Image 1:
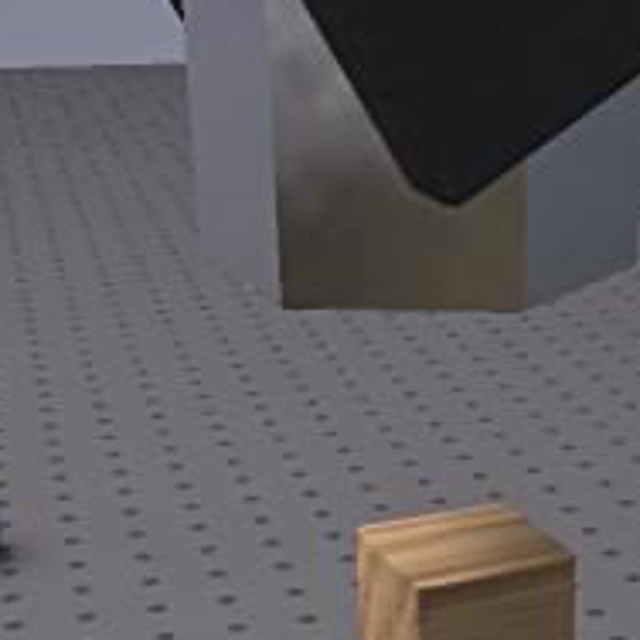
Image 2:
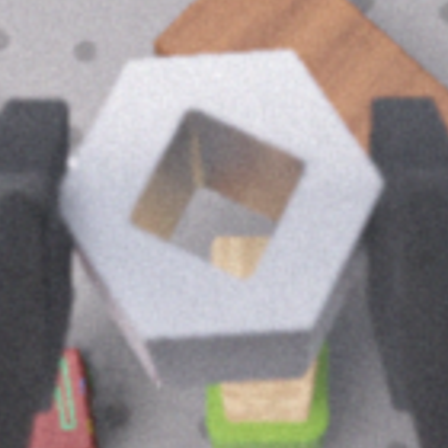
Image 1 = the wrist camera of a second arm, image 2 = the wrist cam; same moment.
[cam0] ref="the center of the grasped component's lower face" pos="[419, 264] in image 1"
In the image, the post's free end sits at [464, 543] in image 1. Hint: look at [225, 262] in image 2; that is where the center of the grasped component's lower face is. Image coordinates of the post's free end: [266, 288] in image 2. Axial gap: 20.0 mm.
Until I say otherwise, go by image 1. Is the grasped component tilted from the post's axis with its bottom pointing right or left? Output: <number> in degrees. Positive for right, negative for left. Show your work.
Bottom at [419, 264]
10 mm back along its center line: [416, 120]
If it were straight, that would be at [416, 120]
The difference has a component of 0.0 px right
At about 14.57 px/mm, that's 0.0 / 14.57 = 0.0 mm
Its tail end leans asin(0.0 / 10) = 0° that way
Answer: 0
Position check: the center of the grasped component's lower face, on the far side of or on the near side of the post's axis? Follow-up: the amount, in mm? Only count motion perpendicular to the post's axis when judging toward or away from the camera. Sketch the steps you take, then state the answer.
Bottom at [419, 264], post at [464, 543]
Gap along the axis ≈ 20.0 mm
Pushed straight on, it lands at [424, 525]
Its miss has a component of 18.6 px to the far side
Scale that way ≈ 5.03 px/mm
Offset = 18.6 / 5.03 = 3.7 mm
Answer: 3.7 mm to the far side
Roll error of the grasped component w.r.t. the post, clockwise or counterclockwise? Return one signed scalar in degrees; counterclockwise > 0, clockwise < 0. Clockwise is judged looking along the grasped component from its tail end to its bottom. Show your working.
Across its bottom, its midline runs from [214, 261] to [624, 266]
Matched to the post, that would run from [219, 284] to [599, 245]
So it's rolled about 27° clockwise
Answer: -27
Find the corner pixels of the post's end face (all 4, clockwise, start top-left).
[352, 527], [505, 501], [580, 558], [418, 589]
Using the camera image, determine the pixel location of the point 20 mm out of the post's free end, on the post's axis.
[461, 275]
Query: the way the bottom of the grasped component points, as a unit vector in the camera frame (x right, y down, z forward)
[-0.01, 0.92, 0.39]
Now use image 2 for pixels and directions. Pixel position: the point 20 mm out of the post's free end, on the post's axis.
[266, 250]
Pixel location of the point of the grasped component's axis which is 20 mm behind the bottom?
[220, 218]
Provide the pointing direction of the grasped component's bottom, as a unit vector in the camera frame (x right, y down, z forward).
[0.02, 0.24, 0.97]
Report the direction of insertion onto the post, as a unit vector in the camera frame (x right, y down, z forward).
[0.02, 0.24, 0.97]
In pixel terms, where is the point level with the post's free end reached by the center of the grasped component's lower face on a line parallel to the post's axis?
[228, 299]
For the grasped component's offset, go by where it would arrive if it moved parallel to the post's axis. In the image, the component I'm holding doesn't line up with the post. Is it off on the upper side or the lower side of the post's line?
lower
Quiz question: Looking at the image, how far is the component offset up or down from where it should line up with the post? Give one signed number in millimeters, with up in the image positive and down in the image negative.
-1.3 mm
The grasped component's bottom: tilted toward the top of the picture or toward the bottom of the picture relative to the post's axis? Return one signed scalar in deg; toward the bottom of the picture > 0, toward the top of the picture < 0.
0
